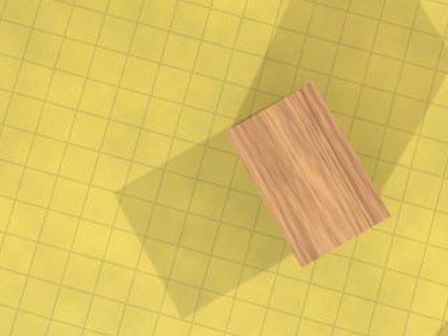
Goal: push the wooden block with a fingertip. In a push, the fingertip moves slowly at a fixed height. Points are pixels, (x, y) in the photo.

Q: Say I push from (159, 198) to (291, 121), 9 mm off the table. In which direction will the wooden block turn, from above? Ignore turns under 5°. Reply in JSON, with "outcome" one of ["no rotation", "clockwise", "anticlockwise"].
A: {"outcome": "clockwise"}
